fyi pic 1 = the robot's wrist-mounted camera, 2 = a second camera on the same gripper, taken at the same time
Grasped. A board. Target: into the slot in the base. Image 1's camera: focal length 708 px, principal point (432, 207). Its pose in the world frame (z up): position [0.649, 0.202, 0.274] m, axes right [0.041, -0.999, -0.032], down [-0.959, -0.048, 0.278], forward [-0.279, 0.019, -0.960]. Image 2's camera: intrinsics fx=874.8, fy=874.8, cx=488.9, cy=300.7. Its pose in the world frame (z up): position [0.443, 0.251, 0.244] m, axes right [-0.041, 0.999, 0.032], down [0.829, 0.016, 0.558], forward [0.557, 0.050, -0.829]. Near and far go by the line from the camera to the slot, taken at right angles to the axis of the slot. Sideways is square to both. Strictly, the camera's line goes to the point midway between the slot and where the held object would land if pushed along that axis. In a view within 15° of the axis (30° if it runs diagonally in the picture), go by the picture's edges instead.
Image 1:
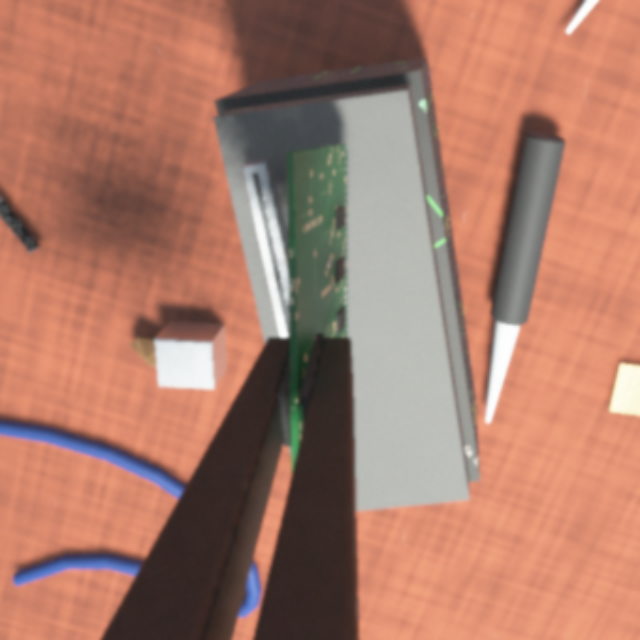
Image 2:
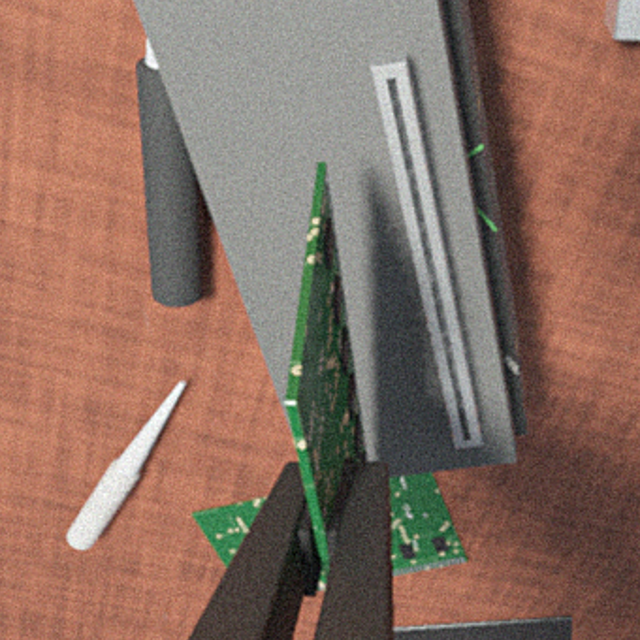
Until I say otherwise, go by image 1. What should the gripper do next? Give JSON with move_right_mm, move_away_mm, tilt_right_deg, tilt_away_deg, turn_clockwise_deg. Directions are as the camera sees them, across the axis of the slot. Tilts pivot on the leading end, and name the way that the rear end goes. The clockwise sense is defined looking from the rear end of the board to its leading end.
{"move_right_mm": -13.9, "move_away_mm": 16.4, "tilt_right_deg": 6, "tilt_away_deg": 8, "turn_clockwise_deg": -8}
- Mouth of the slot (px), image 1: (288, 326)
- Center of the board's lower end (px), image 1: (345, 311)
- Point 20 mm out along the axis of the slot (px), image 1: (272, 357)
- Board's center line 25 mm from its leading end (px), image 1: (327, 337)
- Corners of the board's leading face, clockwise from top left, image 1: (342, 152), (347, 152), (349, 462), (343, 462)
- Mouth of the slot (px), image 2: (434, 284)
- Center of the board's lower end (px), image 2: (348, 343)
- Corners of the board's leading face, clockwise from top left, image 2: (319, 172), (327, 172), (369, 466), (362, 466)
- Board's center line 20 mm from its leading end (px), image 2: (343, 412)
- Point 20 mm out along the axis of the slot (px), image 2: (432, 336)
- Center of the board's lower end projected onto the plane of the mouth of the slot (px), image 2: (352, 319)
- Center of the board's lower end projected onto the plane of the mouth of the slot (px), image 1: (350, 298)

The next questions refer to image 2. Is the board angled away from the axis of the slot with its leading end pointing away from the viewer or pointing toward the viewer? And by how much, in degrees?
9° toward

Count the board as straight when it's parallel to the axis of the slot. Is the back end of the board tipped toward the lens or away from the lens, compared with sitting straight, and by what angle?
Away from the lens, 9°

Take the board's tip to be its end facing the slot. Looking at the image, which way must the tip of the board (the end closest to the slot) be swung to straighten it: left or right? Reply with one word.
right

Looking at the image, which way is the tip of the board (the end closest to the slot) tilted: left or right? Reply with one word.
left

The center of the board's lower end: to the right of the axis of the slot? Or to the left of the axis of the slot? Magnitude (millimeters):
17.8 mm left

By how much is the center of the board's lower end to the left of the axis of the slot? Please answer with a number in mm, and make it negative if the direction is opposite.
17.8
